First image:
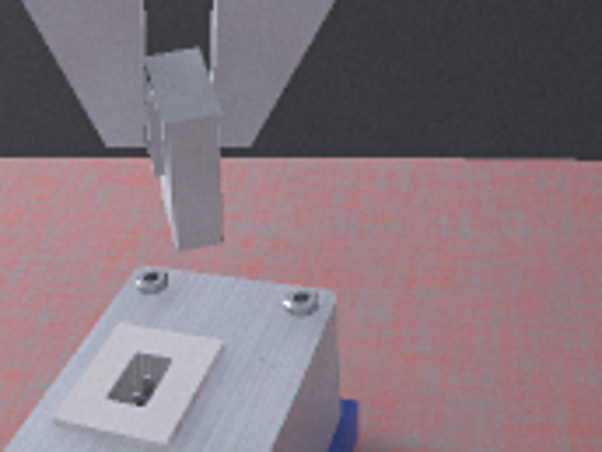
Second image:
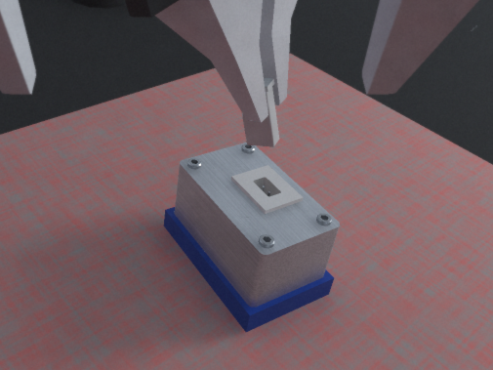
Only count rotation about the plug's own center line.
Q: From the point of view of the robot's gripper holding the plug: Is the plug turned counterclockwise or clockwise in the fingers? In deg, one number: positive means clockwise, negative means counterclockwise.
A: -11.4

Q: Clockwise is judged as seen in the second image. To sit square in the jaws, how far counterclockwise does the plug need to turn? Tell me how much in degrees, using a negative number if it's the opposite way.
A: -11.4

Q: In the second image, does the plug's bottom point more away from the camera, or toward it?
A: away
